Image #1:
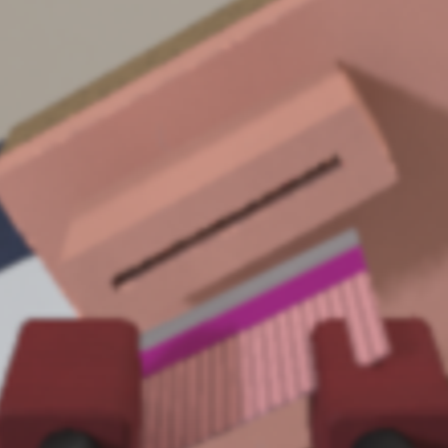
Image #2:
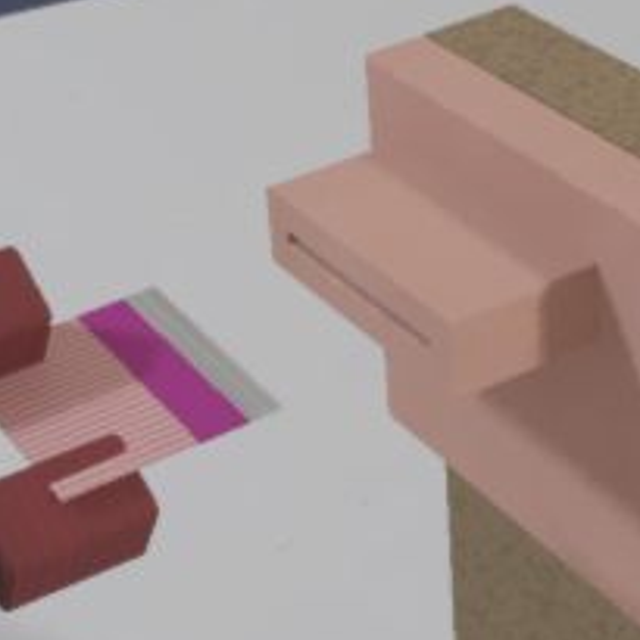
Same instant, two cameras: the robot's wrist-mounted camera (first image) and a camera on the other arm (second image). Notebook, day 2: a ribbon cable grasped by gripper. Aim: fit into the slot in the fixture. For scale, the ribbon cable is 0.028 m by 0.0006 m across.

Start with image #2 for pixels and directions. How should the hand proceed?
It's lined up and straight, so guide it straight in.
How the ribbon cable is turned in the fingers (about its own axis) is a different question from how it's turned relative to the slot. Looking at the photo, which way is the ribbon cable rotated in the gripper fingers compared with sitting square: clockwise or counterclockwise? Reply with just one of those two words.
counterclockwise
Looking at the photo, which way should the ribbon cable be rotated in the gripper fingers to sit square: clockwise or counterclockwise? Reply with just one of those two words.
clockwise
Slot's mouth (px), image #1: (225, 224)
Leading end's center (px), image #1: (227, 294)
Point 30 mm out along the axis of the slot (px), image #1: (228, 347)
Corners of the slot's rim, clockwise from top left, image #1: (110, 280), (337, 156), (344, 166), (117, 290)
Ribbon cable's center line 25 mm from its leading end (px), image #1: (232, 423)
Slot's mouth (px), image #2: (354, 289)
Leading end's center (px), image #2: (215, 345)
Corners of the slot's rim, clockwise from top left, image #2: (288, 233), (427, 340), (428, 351), (289, 243)
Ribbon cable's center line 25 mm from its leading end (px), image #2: (7, 428)
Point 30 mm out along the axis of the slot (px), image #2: (116, 382)
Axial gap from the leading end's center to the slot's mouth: 18 mm
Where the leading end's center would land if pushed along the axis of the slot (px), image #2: (354, 291)
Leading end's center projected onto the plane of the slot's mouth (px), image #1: (225, 227)
